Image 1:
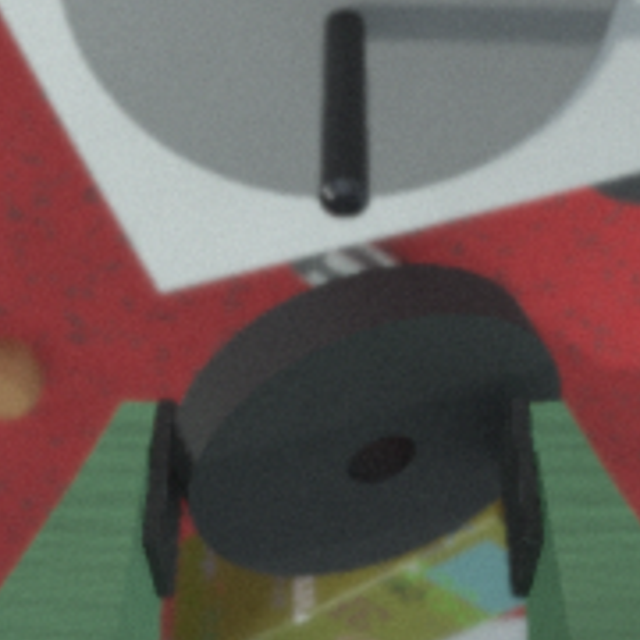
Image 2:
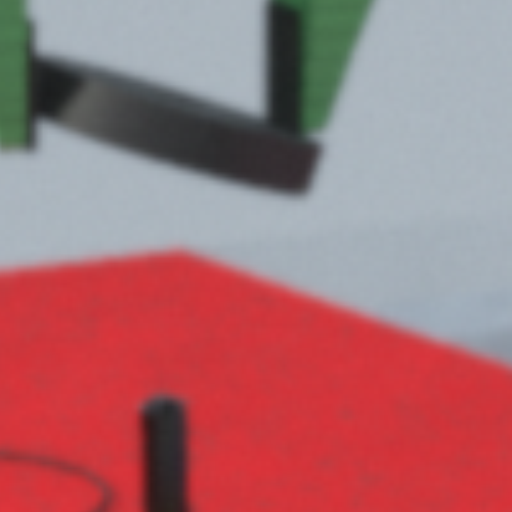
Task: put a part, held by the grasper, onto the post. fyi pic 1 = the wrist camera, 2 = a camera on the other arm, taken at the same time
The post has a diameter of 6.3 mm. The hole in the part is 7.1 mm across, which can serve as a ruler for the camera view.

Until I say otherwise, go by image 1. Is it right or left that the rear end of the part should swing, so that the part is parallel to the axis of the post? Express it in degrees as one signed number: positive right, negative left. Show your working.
Leading end at [357, 406]
10 mm back along its center line: [393, 483]
If it were straight, that would be at [358, 486]
The difference has a component of 34.7 px right
At about 10.6 px/mm, that's 34.7 / 10.6 = 3.3 mm
Its rear end leans asin(3.3 / 10) = 19° that way, so its leading end points left
Answer: -19

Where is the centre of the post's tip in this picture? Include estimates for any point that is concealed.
[344, 205]

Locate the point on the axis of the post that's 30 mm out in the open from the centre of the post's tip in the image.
[344, 393]

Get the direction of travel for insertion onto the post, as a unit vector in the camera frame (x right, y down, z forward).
[0.00, -0.63, 0.77]

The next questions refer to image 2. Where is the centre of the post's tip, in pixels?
[163, 396]

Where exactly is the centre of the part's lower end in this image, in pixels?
[165, 151]

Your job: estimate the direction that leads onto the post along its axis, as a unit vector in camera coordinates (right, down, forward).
[0.00, 0.99, 0.17]

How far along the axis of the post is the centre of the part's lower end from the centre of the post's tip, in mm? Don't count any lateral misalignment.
32.2 mm

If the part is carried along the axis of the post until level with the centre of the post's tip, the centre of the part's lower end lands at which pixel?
[172, 395]

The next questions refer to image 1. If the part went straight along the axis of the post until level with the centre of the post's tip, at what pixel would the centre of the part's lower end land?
[355, 203]

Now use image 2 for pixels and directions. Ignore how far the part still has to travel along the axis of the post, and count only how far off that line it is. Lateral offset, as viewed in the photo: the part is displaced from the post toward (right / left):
Right
